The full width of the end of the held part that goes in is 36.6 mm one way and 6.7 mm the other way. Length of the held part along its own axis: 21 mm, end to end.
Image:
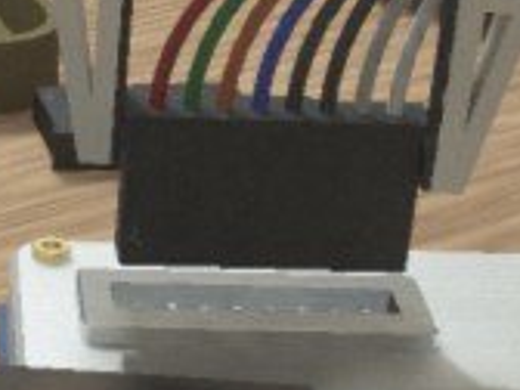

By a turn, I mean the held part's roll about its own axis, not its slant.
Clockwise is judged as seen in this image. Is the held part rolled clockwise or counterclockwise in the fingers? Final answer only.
Counterclockwise
